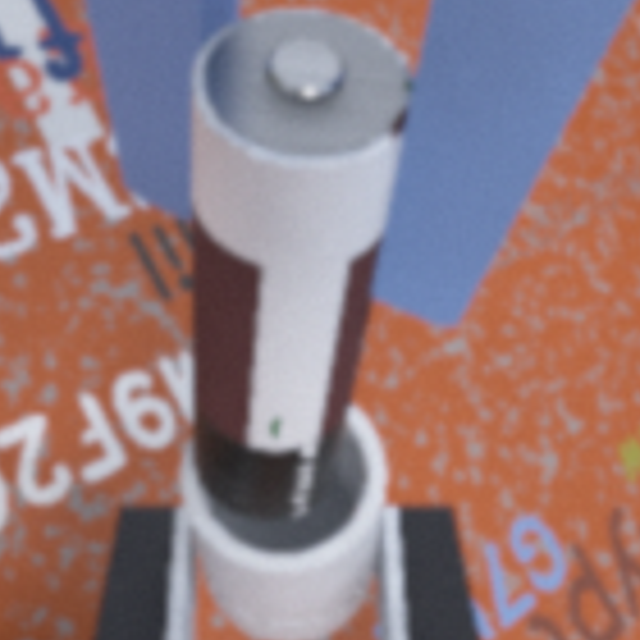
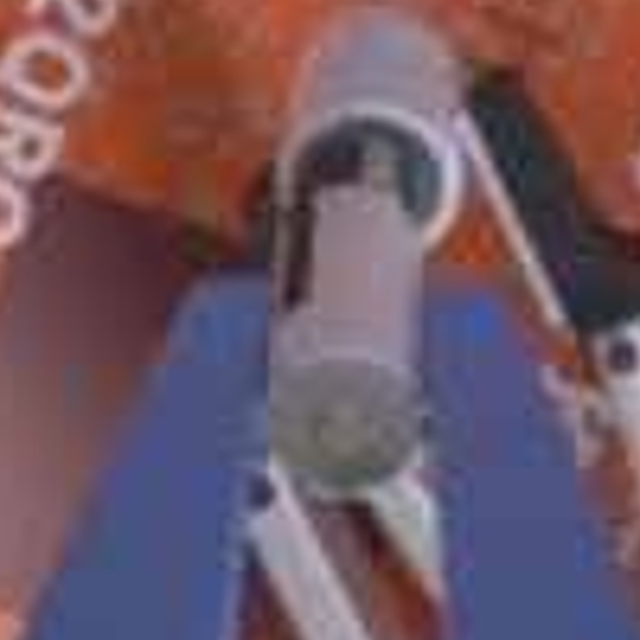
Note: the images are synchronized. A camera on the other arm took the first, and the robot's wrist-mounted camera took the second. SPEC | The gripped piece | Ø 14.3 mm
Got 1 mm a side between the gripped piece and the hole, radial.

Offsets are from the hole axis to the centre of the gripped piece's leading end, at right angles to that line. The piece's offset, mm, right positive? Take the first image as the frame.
-1.6 mm
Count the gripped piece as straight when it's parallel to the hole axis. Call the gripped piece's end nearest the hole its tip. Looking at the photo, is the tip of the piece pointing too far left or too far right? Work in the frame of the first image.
It's pointing too far left.
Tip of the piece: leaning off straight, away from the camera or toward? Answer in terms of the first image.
Toward
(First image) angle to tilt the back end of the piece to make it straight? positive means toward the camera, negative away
+5°
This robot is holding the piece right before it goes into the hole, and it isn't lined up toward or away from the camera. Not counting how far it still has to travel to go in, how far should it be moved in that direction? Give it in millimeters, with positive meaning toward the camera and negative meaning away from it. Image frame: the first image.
+0.8 mm
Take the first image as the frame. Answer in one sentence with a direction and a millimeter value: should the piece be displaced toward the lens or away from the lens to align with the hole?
It should be displaced 0.8 mm toward the lens.
